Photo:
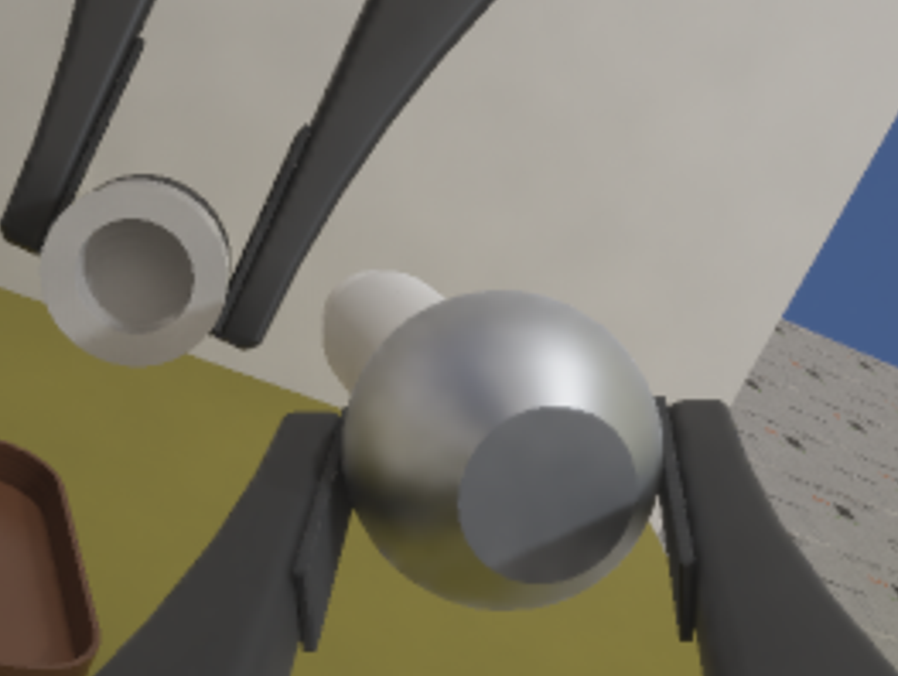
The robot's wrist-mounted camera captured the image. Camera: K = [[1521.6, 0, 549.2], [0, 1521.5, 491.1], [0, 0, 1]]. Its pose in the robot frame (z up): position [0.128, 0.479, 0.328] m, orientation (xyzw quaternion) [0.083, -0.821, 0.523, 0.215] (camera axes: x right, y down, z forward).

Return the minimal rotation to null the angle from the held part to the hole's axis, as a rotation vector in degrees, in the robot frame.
[-1, 1, -7]

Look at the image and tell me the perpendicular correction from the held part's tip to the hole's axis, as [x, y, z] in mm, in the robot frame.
[30.2, 1.7, -8.0]

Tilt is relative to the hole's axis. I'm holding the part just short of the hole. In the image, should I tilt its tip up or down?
Down

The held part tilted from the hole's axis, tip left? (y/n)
Yes

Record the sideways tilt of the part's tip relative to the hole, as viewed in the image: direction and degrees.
Left, 7°

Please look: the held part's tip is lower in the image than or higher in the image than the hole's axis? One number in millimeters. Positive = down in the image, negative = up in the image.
5.2

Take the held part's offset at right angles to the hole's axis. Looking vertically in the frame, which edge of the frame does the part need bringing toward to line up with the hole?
The top edge

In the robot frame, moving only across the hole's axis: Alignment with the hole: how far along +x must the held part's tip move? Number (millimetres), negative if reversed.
30.2

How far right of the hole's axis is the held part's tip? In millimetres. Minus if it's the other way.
30.9

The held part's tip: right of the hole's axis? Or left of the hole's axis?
Right

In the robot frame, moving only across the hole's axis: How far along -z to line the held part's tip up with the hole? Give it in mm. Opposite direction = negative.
8.0

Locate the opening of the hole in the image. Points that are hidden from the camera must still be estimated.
(134, 276)

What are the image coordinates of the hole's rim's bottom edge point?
(138, 334)

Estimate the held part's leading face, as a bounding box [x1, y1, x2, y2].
[322, 272, 419, 369]

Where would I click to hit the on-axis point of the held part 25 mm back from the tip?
(411, 360)

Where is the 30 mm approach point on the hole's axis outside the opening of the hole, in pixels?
(113, 309)

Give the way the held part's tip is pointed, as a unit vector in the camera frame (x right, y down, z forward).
[-0.29, -0.29, 0.91]

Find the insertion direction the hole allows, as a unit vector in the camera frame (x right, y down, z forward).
[-0.18, -0.26, 0.95]

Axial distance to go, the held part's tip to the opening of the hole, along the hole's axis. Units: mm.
Hard to tell from nearly end-on: roughly 0 to 20 mm. A side view would help.

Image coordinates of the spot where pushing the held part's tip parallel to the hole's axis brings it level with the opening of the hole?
(366, 309)

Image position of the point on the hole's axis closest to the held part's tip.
(127, 287)
